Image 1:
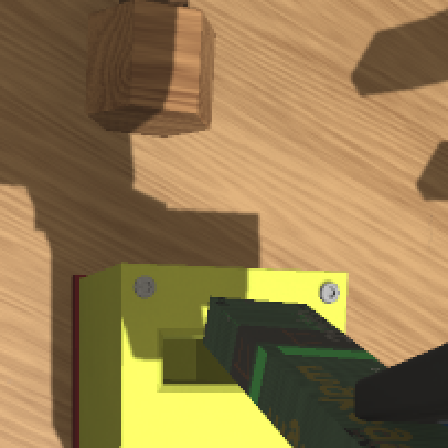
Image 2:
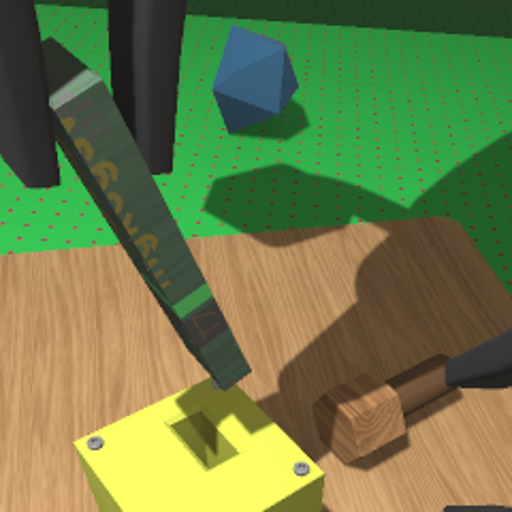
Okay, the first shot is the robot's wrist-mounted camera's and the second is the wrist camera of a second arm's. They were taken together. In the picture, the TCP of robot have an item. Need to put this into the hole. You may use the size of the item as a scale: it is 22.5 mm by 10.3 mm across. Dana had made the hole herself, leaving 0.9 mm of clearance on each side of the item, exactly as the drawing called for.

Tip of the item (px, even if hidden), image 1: (253, 322)
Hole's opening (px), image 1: (211, 360)
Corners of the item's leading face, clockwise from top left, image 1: (211, 299), (301, 306), (293, 344), (205, 338)
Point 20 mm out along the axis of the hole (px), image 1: (238, 361)
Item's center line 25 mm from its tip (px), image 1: (293, 359)
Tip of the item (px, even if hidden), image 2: (219, 361)
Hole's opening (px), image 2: (204, 435)
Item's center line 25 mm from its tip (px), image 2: (188, 306)
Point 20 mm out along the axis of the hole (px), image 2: (198, 393)
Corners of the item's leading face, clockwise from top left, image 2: (191, 351), (213, 334), (249, 372), (226, 390)
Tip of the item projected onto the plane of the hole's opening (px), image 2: (225, 424)
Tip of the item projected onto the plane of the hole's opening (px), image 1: (212, 325)
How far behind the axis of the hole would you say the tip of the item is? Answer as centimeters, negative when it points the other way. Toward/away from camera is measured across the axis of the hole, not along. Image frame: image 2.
0.40
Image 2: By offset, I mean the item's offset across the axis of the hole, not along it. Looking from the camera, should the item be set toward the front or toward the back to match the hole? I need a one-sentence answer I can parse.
It should be set toward the front.
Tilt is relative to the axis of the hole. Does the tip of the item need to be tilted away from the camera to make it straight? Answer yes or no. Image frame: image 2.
no
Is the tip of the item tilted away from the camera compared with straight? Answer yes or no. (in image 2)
yes
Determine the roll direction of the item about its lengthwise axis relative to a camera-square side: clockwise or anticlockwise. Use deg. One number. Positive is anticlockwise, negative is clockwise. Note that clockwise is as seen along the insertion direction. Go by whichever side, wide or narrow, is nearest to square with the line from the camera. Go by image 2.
9
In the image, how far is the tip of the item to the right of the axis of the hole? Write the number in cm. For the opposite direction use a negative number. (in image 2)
0.77
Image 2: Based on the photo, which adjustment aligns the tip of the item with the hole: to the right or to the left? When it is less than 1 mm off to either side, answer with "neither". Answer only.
Left
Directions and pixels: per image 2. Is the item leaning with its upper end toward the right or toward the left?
Its upper end is leaning toward the left.
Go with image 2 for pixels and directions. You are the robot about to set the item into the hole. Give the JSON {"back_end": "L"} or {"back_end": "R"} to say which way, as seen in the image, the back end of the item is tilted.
{"back_end": "L"}
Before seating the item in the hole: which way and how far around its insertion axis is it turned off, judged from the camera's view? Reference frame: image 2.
clockwise 2°
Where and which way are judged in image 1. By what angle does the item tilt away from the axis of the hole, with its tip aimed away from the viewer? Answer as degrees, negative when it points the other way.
2
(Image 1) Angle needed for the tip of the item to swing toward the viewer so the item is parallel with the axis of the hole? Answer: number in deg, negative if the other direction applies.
2
